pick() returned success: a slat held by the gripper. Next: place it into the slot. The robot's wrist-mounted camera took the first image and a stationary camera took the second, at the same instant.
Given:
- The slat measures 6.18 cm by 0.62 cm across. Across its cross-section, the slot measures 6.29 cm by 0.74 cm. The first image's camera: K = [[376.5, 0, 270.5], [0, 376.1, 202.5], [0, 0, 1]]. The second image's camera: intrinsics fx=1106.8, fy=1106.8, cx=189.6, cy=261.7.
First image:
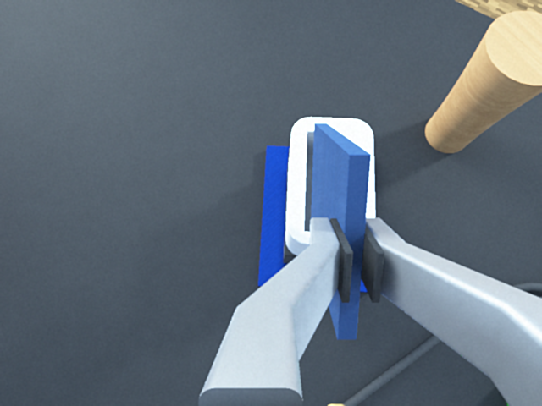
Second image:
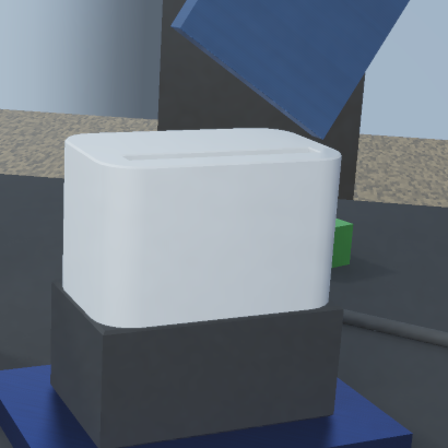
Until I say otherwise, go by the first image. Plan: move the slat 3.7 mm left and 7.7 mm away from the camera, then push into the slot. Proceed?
No. Swing the slat's upper end 10 degrees left and 32 degrees away from the camera, pivoting on its lower end. Roll it 3 degrees clockwise, as seen from its upper end. Then make that move, and push it straight in.
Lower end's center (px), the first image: (318, 181)
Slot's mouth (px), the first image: (311, 179)
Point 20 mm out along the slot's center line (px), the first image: (315, 167)
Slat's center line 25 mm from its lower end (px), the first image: (324, 195)
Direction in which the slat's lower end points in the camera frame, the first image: [0.00, -0.30, 0.95]
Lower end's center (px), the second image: (249, 85)
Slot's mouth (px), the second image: (223, 153)
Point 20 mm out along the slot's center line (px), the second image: (227, 86)
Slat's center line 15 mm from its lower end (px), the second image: (276, 43)
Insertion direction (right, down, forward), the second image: [-0.05, 0.95, 0.30]
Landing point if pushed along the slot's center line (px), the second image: (245, 151)
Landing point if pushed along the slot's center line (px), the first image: (314, 193)

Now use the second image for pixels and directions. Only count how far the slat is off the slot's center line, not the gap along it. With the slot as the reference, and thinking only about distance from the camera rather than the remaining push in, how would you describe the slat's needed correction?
Closer to the camera

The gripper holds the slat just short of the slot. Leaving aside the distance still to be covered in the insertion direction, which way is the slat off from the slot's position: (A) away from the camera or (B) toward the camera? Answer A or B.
A
